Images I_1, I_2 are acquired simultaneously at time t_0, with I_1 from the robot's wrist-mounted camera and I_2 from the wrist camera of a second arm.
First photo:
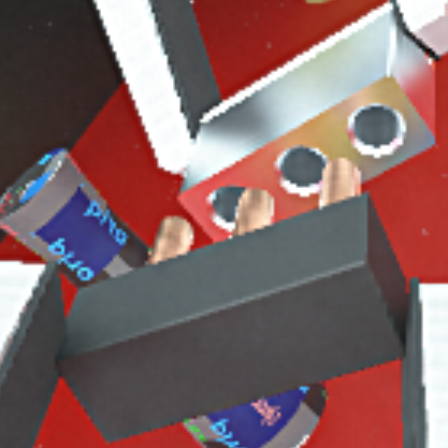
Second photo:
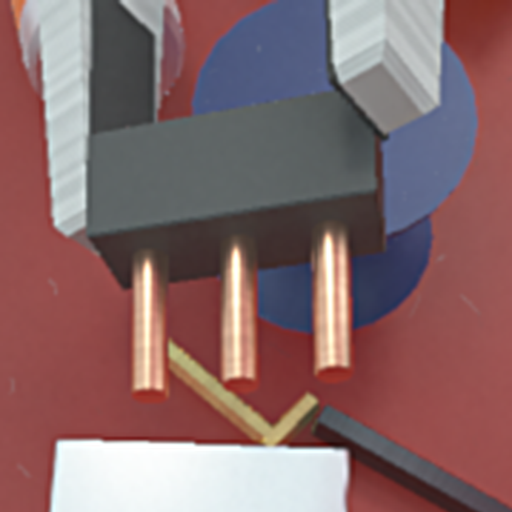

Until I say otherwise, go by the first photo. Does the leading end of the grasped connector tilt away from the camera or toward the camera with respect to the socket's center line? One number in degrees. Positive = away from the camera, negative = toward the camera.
4
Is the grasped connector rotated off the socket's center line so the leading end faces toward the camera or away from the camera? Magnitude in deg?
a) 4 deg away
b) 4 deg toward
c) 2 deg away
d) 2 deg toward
a
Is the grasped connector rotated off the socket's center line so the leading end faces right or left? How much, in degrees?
1 deg left
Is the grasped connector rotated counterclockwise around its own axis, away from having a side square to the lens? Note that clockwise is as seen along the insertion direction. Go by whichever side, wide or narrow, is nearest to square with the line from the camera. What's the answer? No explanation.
Yes
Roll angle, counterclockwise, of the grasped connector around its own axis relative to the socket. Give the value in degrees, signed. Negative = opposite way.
-12
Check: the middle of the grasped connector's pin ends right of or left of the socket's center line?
Left
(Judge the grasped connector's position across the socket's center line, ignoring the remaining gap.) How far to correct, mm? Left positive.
-5 mm
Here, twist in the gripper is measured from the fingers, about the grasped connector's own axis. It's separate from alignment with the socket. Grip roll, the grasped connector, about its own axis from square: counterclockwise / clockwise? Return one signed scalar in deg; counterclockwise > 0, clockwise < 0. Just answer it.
24
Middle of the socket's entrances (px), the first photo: (302, 170)
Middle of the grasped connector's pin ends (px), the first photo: (256, 203)
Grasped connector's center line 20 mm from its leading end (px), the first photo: (240, 288)
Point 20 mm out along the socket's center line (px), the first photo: (289, 255)
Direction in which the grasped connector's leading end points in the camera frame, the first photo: [0.06, -0.61, 0.79]
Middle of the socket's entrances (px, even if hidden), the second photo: (205, 466)
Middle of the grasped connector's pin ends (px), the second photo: (240, 385)
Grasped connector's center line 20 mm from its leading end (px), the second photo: (238, 240)
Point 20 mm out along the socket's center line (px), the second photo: (213, 324)
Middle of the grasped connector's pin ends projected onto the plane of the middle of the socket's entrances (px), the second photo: (236, 455)
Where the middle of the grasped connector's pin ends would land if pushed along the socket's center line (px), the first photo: (264, 165)
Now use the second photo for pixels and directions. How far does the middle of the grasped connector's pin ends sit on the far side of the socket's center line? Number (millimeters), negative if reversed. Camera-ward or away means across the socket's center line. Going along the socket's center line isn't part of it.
-4
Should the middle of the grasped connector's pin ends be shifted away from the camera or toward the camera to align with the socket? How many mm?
4 mm away
